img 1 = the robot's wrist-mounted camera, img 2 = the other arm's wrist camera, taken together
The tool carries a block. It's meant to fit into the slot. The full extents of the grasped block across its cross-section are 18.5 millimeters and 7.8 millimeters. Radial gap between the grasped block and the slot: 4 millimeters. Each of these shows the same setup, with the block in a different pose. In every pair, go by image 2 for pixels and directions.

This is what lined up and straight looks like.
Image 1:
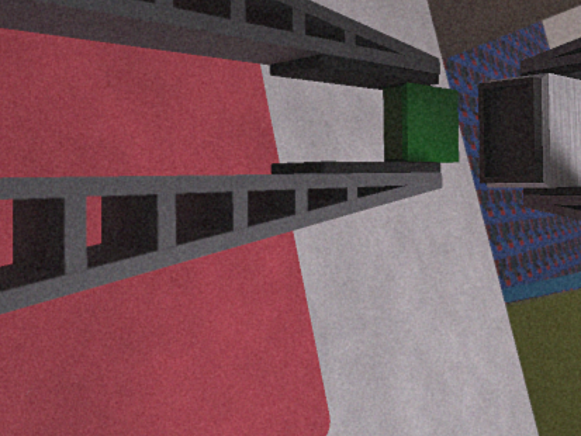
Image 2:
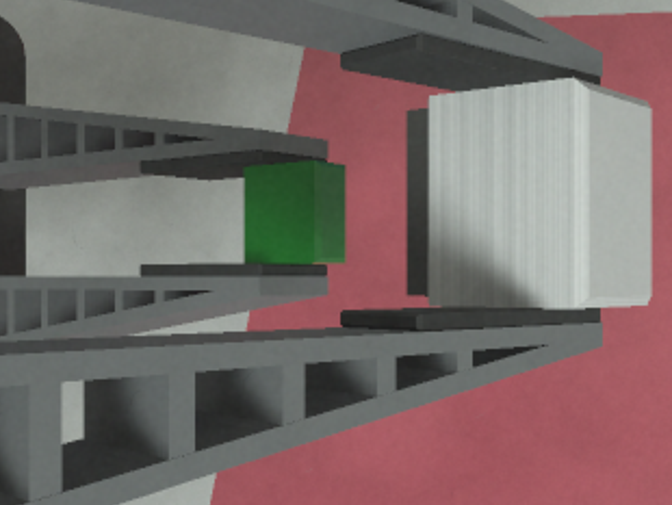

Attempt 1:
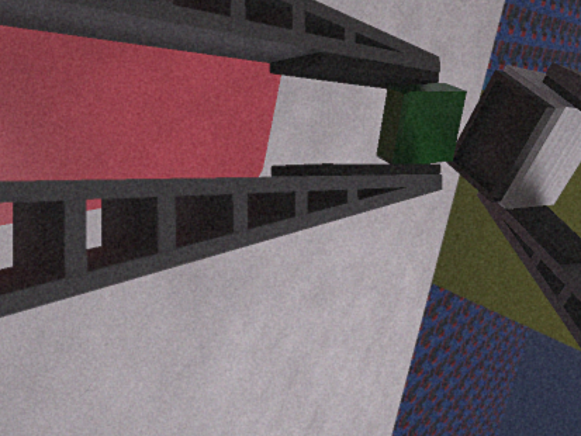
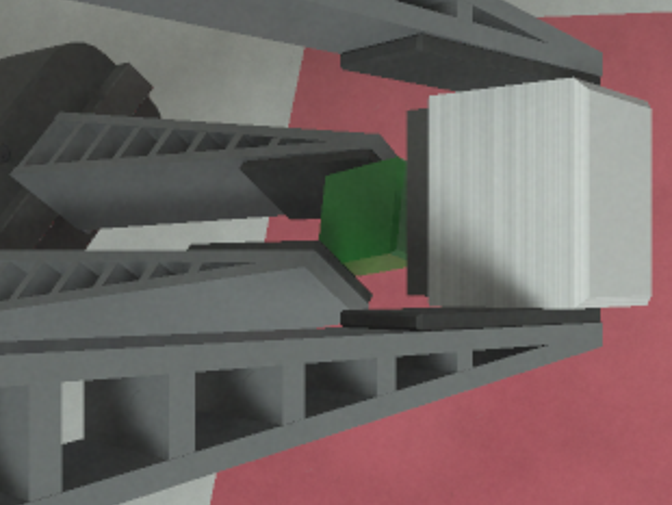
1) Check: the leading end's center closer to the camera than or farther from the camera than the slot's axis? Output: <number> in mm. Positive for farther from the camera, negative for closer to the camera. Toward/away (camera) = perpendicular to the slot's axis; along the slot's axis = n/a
6
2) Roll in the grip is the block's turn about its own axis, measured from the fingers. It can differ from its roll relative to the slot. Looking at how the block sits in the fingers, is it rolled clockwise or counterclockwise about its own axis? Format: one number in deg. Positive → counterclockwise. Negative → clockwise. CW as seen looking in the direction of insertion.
-22

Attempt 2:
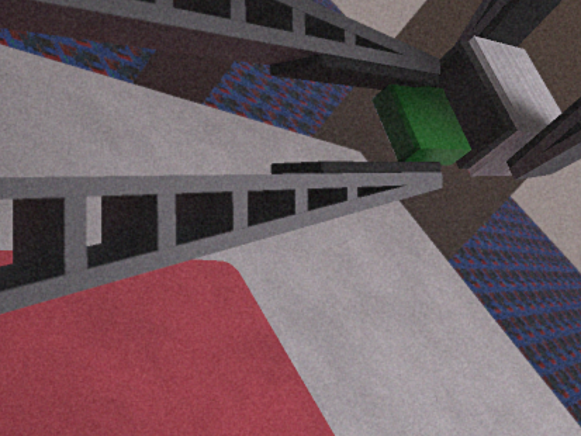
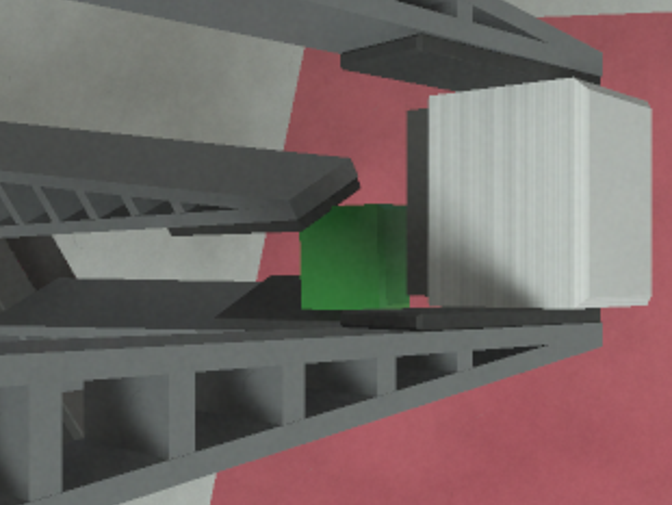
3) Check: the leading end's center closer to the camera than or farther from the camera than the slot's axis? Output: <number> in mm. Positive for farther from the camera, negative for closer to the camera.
-1
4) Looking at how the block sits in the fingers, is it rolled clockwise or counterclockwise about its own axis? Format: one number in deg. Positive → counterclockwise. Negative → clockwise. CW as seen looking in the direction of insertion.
29

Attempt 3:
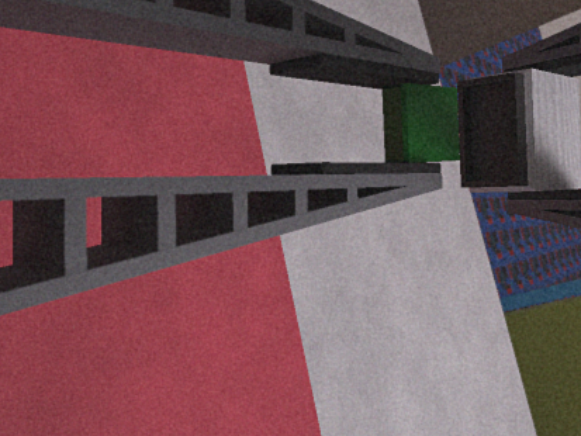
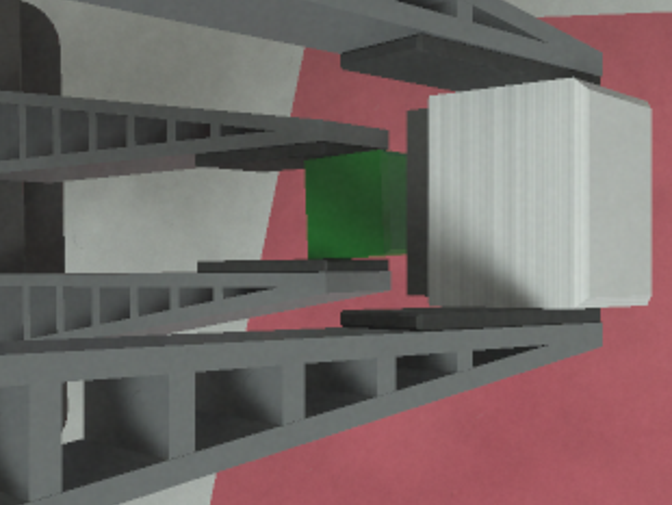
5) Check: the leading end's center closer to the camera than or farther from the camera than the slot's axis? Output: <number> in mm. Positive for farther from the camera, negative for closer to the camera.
3
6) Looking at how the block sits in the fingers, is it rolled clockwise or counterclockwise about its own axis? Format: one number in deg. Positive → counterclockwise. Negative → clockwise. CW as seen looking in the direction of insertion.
0
